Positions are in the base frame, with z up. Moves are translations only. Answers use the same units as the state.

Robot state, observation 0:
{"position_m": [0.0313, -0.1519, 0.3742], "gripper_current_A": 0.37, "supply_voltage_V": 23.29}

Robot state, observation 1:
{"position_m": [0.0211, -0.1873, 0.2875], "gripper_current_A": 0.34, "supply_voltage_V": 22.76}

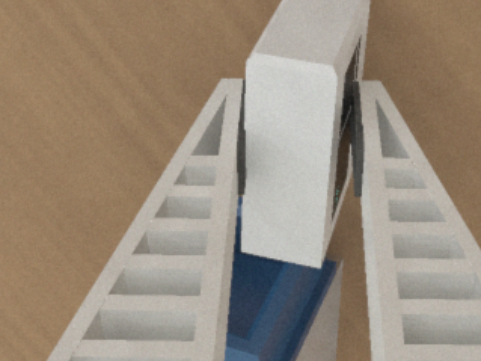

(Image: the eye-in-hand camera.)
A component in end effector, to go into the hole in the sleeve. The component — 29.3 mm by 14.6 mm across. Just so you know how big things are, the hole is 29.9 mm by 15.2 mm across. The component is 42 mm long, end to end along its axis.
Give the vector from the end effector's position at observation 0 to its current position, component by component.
[-0.0102, -0.0354, -0.0867]
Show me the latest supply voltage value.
22.76 V
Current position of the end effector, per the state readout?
[0.0211, -0.1873, 0.2875]
